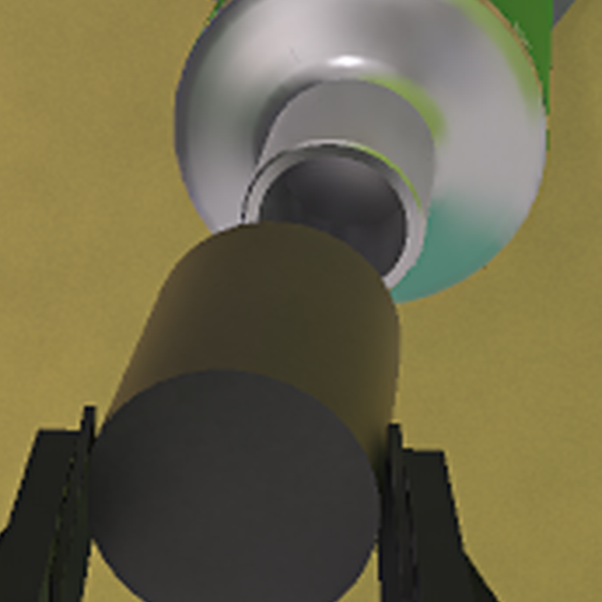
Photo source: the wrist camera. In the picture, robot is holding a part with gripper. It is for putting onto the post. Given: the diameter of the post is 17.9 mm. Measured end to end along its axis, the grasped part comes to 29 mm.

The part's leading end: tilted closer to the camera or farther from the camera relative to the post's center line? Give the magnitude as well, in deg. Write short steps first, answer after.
If it were straight, the part would be seen about 29° from end-on
It's seen about 25° from end-on
Its back end leans 29 - 25 = 4° closer to the camera, so its leading end points farther from the camera
=> Farther, 4 deg
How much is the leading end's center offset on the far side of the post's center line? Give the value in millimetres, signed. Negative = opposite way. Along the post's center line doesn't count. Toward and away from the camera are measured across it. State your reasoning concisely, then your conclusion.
Leading end at (276, 336), post at (332, 226)
Gap along the axis ≈ 25.2 mm
Pushed straight on, it lands at (313, 217)
Its miss has a component of 3.2 px closer to the camera
Scale that way ≈ 9.31 px/mm
Offset = 3.2 / 9.31 = 0.3 mm
=> -0.3
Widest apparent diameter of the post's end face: 184 px
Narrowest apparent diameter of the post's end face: 165 px
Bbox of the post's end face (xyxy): [242, 140, 424, 308]
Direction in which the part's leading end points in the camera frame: [0.13, -0.36, 0.92]
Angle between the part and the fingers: 7 deg
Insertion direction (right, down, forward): [0.16, -0.41, 0.90]
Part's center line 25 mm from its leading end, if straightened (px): (228, 493)
